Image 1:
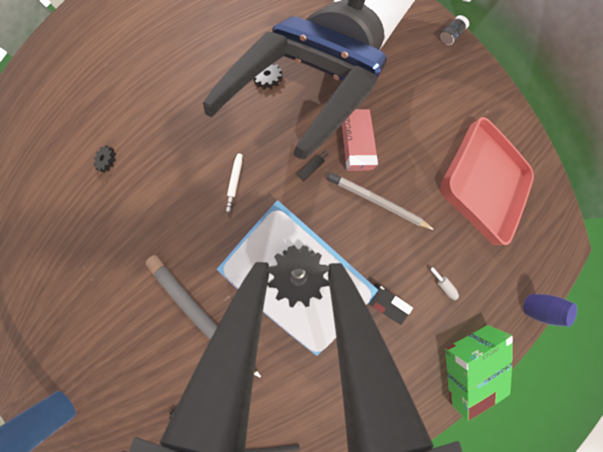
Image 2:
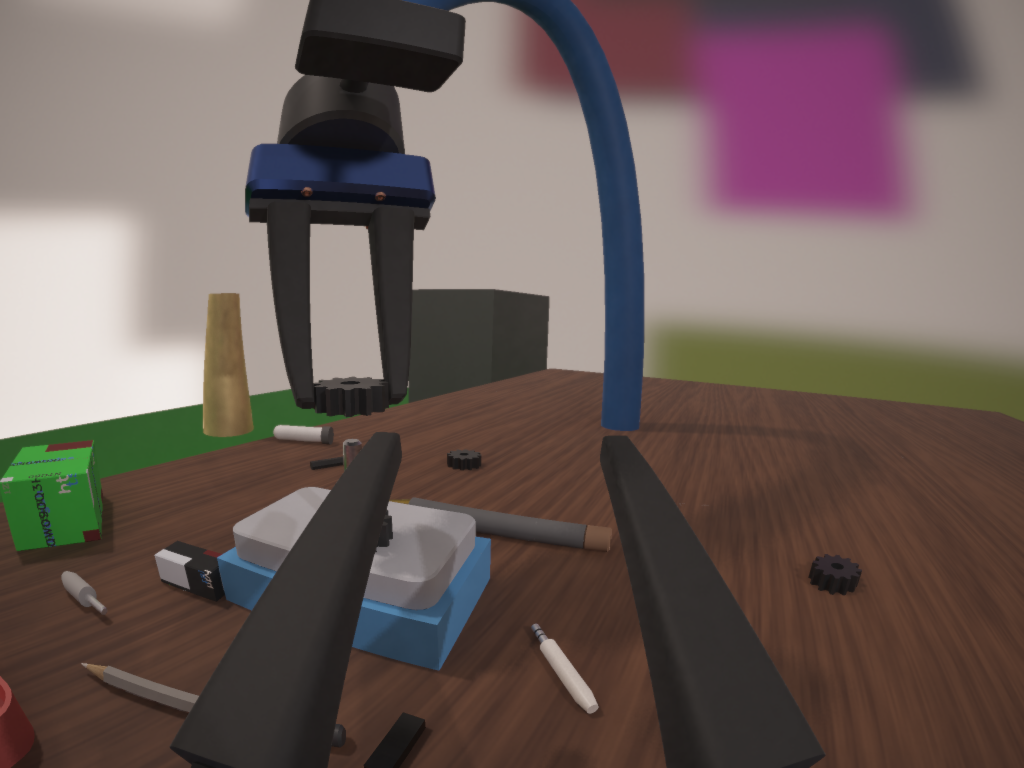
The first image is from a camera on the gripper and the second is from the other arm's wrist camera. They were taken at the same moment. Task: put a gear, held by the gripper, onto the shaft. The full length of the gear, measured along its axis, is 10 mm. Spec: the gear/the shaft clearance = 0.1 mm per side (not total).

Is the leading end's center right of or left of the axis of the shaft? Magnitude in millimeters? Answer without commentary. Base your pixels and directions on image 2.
0 mm
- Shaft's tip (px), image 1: [298, 271]
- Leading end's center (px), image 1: [298, 274]
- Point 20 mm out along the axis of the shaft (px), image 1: [298, 276]
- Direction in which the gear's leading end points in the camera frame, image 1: [-0.03, 0.06, 1.00]
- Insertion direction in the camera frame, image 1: [-0.01, 0.04, 1.00]
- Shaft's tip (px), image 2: [352, 440]
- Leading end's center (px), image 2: [351, 408]
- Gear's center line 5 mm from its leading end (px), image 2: [350, 395]
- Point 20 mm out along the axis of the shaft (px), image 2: [350, 390]
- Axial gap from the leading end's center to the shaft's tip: 13 mm
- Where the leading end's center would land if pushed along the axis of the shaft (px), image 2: [352, 440]
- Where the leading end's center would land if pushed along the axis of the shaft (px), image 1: [298, 271]
